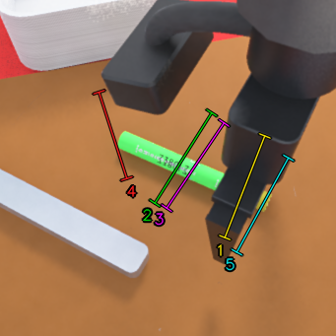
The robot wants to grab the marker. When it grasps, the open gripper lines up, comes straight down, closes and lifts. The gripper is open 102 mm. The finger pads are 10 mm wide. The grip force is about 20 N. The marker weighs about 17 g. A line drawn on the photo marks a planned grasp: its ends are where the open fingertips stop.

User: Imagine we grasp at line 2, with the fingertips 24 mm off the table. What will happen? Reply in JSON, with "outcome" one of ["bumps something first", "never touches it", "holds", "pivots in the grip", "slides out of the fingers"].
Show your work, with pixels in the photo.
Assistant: Open fingertips: [154, 203] and [211, 112]
Way in: clear.
Between the pads: nothing. They close 8 mm short of it.
Answer: {"outcome": "never touches it"}
